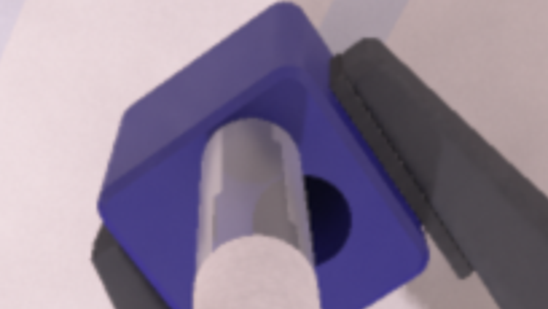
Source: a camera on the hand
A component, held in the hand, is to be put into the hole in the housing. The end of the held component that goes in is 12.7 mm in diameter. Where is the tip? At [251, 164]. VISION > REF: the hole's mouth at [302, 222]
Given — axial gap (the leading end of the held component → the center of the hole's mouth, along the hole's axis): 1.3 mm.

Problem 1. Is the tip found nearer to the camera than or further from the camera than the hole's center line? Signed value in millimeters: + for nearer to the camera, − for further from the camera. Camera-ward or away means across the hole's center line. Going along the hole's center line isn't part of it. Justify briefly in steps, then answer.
Tip at [251, 164], hole at [302, 222]
Gap along the axis ≈ 1.3 mm
Pushed straight in, it lands at [251, 161]
Its miss has a component of 62.9 px nearer to the camera
Scale that way ≈ 7.29 px/mm
Offset = 62.9 / 7.29 = 8.6 mm
So: 8.6
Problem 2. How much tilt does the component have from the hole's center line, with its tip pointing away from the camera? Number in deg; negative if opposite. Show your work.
If it were straight, the component would be seen about 18° from end-on
It's seen about 19° from end-on
Its rear end leans 19 - 18 = 1° further from the camera, so its tip points nearer to the camera
So: -1
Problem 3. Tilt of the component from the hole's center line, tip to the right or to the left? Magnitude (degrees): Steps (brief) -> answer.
Tip at [251, 164]
30 mm back along its center line: [254, 252]
If it were straight, that would be at [249, 252]
The difference has a component of 4.6 px to the right
At about 9.09 px/mm, that's 4.6 / 9.09 = 0.5 mm
Its rear end leans asin(0.5 / 30) = 1° that way, so its tip points to the left
So: Left, 1°
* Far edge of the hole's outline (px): [303, 268]
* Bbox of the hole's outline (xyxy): [252, 174, 351, 268]
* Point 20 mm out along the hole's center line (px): [306, 281]
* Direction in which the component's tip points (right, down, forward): [-0.02, -0.48, 0.88]
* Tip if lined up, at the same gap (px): [302, 225]
